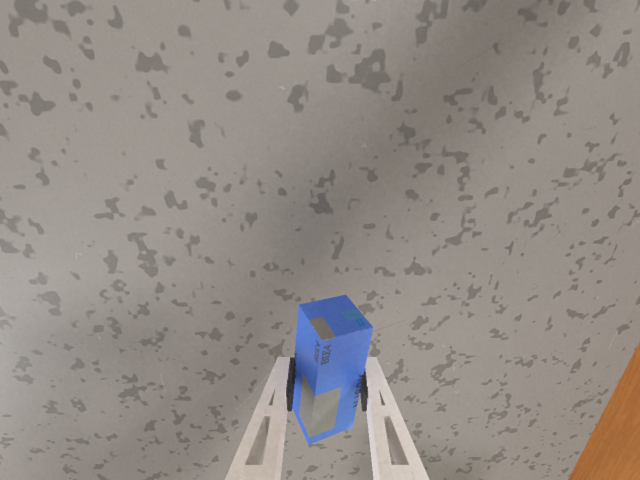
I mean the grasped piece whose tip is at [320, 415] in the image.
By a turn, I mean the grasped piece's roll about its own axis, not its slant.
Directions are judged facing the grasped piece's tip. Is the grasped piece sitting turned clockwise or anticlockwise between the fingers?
clockwise
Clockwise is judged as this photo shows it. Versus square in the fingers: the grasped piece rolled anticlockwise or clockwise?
anticlockwise
